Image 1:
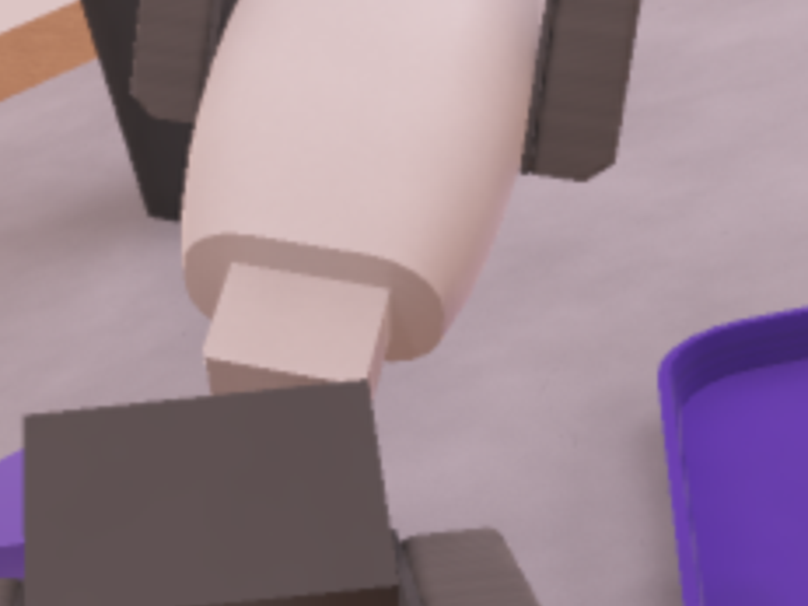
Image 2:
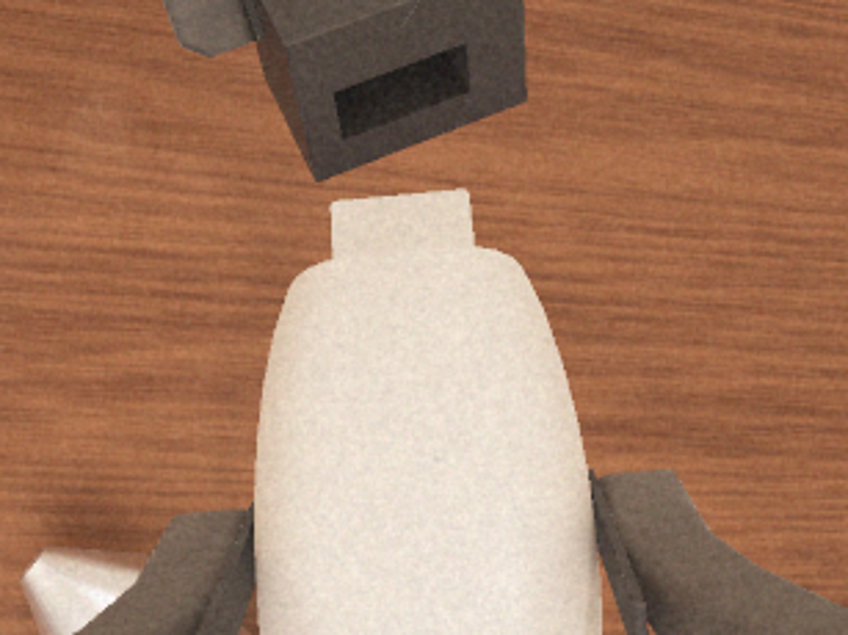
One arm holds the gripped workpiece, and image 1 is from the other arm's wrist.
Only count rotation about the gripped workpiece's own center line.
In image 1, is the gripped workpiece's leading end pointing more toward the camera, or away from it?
Toward
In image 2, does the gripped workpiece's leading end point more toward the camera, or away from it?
Away
